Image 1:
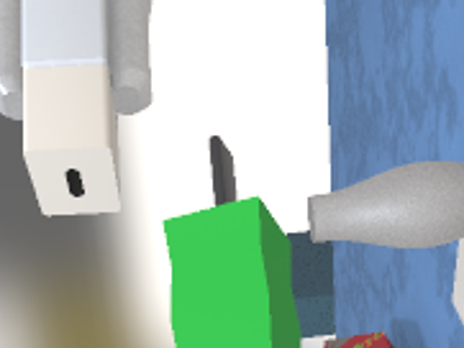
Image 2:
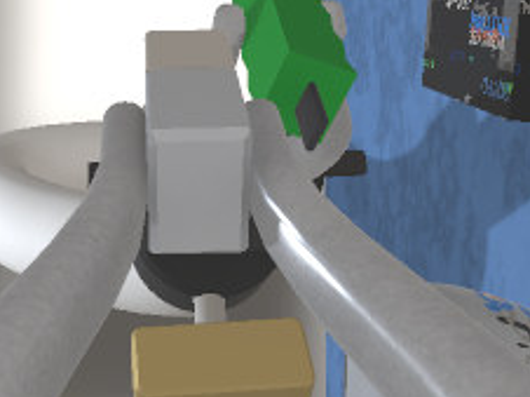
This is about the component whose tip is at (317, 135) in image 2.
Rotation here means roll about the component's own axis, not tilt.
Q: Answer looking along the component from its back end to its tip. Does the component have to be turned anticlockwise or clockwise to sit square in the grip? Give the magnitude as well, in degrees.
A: 21 deg clockwise
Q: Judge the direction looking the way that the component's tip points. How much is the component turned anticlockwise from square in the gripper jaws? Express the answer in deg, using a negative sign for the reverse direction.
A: 21
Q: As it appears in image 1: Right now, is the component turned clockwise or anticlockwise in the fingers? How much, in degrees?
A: 21 deg anticlockwise
